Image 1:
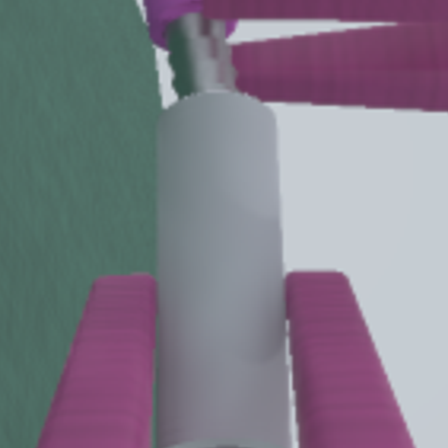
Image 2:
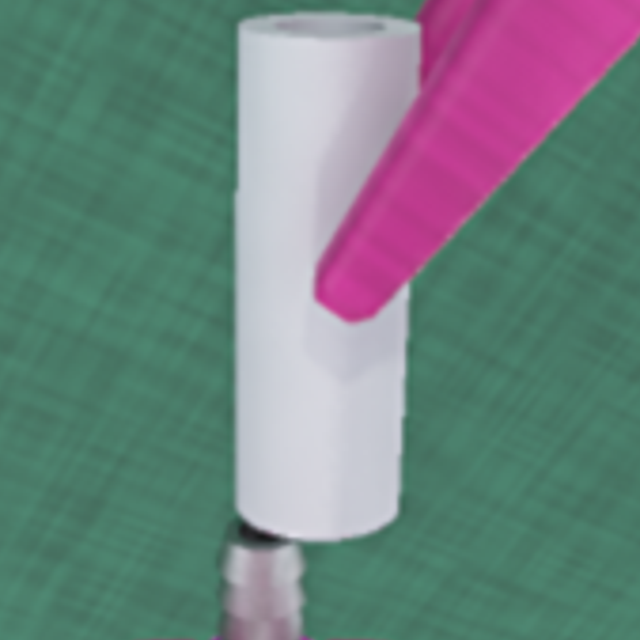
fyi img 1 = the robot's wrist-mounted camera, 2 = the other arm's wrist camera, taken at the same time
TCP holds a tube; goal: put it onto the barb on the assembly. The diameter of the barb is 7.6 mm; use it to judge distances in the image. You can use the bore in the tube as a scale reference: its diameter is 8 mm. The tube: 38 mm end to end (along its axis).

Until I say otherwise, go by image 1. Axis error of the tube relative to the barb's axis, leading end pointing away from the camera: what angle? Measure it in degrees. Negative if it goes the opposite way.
1
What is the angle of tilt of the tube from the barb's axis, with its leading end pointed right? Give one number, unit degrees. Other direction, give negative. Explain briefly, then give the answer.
Leading end at (217, 122)
30 mm back along its center line: (222, 383)
If it were straight, that would be at (269, 379)
The difference has a component of 46.5 px left
At about 10.11 px/mm, that's 46.5 / 10.11 = 4.6 mm
Its back end leans asin(4.6 / 30) = 9° that way, so its leading end points right
So: 9
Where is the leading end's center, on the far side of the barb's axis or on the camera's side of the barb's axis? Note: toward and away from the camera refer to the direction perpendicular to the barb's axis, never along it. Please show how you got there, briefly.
Image 1: leading end at (217, 122), barb at (213, 125)
Image 2: leading end at (317, 507), barb at (261, 531)
Let g be the gap along the axis, d the offset away from image 1's camera, and s the offset to the right in image 1
s ≈ 0.5 mm
In image 1 it looks -0.2 mm out along the axis: 0.86 g + 0.51 d = -0.2
In image 2 it looks 4.5 mm across the axis (right is positive): -1.0 d + 0.08 s = 4.5
Solving: g = 2.4 mm, d = -4.5 mm
So: camera's side
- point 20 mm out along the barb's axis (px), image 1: (245, 285)
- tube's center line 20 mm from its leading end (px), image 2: (323, 267)
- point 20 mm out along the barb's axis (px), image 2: (261, 310)
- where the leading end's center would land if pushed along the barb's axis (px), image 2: (316, 531)
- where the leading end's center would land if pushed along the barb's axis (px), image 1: (213, 103)
